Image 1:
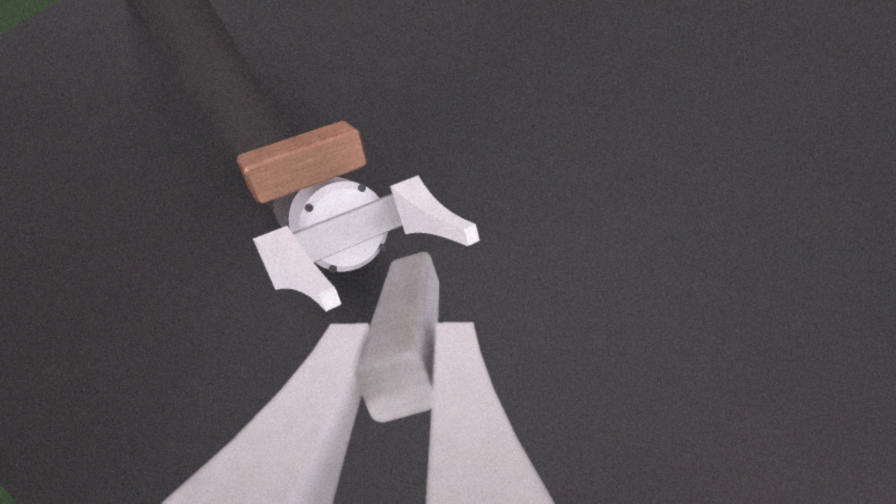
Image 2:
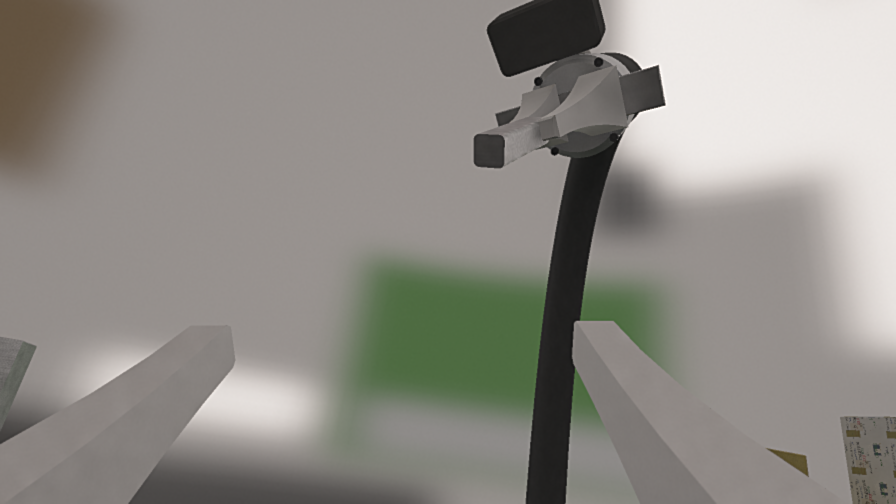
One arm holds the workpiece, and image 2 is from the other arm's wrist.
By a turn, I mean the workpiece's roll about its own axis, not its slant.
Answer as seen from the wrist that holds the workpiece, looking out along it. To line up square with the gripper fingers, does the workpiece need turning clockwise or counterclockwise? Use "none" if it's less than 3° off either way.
clockwise
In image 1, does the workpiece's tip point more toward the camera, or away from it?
away
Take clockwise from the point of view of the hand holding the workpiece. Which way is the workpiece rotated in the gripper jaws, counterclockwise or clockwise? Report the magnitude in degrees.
counterclockwise, 16°
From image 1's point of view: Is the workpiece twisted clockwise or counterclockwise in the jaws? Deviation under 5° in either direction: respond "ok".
counterclockwise
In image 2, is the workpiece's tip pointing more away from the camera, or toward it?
toward
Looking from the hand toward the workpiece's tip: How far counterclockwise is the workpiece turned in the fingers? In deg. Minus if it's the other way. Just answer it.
16
